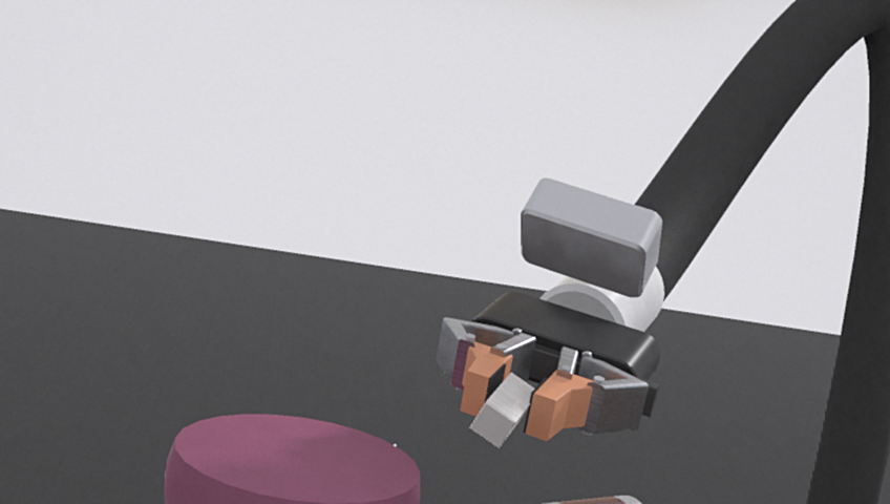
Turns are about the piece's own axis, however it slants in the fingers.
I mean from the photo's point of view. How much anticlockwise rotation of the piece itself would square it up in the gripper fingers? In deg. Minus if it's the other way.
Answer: 19
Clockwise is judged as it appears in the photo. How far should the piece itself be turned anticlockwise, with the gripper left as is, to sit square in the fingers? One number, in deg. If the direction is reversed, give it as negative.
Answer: 19
